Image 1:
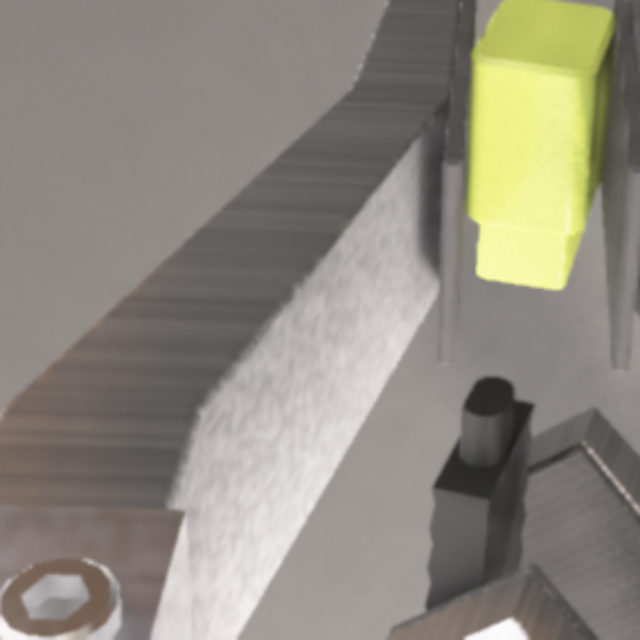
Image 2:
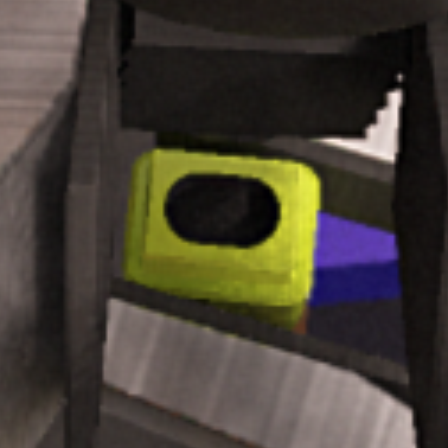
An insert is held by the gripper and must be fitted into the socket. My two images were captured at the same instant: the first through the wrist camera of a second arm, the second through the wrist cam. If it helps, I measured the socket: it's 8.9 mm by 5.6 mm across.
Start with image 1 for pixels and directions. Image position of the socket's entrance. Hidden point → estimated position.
(532, 252)

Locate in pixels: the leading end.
(489, 396)

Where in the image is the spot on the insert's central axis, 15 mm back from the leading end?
(480, 514)

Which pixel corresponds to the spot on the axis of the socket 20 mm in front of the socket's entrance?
(522, 415)

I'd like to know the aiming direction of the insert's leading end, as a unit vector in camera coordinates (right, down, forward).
[0.09, -0.92, -0.38]

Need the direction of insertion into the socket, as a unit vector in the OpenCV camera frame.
[0.08, -0.90, -0.43]

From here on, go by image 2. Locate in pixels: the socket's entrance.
(222, 209)

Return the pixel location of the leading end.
(232, 110)

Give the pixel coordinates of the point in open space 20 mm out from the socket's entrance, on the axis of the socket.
(227, 155)

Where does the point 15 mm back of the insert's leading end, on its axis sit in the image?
(252, 58)

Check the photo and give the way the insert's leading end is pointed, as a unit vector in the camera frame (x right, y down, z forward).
[-0.13, 0.25, 0.96]

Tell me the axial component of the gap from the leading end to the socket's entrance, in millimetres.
18.2

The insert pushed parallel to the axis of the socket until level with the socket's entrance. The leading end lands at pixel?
(227, 163)

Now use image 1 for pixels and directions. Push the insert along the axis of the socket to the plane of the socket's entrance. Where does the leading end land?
(496, 246)

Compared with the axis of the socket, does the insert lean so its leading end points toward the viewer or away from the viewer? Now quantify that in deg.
3.5° away

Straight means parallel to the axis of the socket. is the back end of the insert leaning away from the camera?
no

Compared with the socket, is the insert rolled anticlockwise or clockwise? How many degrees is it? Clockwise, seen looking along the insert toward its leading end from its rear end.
3.7° anticlockwise

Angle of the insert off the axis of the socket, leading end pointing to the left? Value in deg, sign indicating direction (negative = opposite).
-0.9
